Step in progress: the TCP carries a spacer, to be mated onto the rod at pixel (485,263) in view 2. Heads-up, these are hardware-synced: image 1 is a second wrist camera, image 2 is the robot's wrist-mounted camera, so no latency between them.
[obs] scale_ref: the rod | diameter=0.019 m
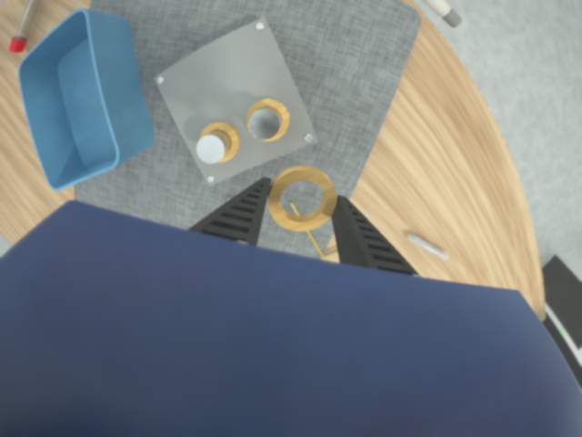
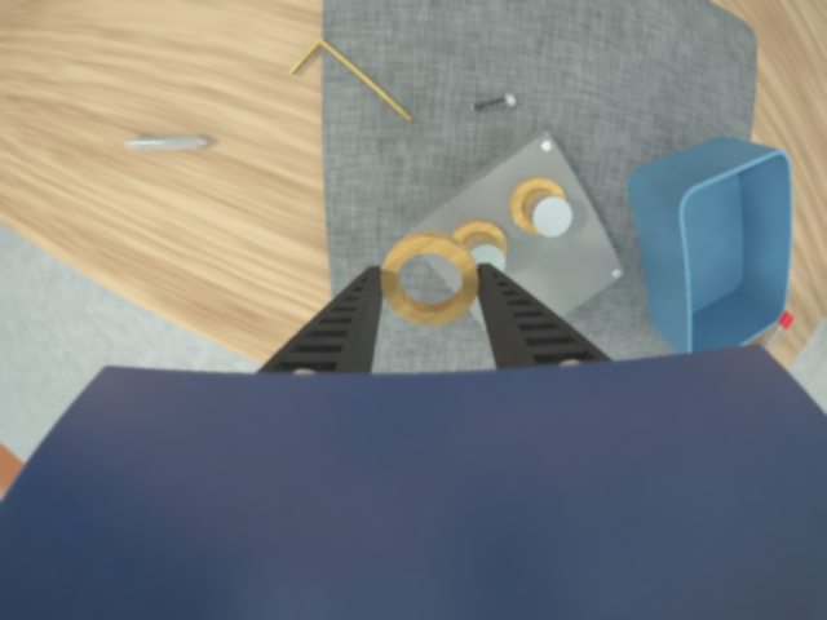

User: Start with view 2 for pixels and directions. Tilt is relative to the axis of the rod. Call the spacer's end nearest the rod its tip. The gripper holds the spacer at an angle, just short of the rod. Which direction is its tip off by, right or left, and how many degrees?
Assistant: Right, 6 degrees
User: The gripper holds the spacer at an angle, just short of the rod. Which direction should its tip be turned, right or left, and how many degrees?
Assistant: Left, 6 degrees
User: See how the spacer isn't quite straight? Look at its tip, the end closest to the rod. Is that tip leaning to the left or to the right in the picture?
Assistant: Right
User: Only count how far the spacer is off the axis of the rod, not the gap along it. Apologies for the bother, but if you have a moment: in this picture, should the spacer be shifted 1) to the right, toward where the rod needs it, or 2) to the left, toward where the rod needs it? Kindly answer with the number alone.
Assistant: 1
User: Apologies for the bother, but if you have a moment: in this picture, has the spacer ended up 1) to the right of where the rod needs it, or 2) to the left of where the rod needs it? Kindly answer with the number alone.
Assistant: 2
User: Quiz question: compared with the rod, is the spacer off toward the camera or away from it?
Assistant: Toward it
